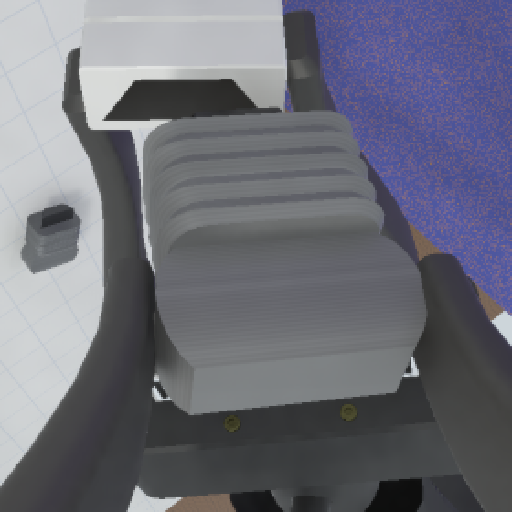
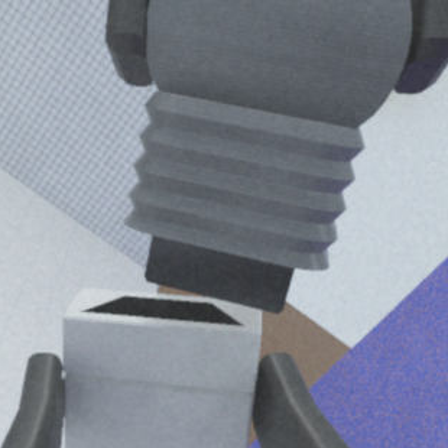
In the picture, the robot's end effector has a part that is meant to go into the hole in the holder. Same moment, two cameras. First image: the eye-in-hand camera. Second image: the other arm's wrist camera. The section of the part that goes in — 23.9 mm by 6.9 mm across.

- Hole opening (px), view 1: [184, 100]
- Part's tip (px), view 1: [235, 123]
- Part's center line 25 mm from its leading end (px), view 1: [263, 236]
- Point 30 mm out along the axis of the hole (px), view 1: [183, 244]
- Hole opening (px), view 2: [164, 308]
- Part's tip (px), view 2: [213, 292]
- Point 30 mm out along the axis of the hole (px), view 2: [172, 136]
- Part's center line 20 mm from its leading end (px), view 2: [241, 177]
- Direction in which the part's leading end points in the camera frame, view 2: [-0.16, 0.91, 0.39]
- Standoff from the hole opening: 4.3 mm
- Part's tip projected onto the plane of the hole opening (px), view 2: [211, 315]
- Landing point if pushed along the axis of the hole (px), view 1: [234, 105]
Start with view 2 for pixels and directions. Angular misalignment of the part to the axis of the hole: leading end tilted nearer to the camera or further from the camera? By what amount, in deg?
3 degrees nearer
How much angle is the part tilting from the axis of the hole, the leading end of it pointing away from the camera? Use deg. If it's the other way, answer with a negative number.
-3
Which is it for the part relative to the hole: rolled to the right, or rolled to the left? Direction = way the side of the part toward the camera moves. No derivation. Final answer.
Left
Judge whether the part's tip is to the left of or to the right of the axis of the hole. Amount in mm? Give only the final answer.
8.5 mm right
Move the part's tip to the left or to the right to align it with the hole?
Left
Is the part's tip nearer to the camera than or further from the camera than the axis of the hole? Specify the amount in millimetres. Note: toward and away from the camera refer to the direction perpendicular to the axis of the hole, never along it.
2.0 mm nearer
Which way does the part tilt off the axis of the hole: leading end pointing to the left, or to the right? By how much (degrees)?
9 degrees left
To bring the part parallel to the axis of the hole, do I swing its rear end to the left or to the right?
Left
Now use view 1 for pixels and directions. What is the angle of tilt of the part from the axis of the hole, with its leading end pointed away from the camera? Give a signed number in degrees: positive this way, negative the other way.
+4
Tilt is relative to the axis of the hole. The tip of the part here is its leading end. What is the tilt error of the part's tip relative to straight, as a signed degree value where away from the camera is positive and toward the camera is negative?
+4°
